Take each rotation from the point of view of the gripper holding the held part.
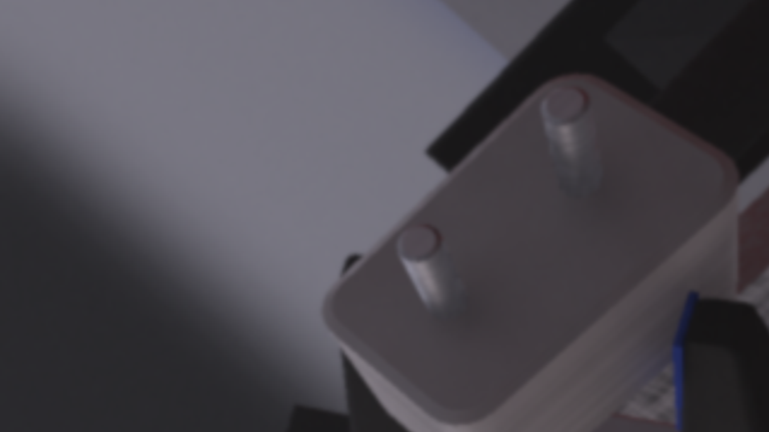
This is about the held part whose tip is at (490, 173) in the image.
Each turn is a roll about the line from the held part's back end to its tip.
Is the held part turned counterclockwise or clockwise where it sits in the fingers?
counterclockwise
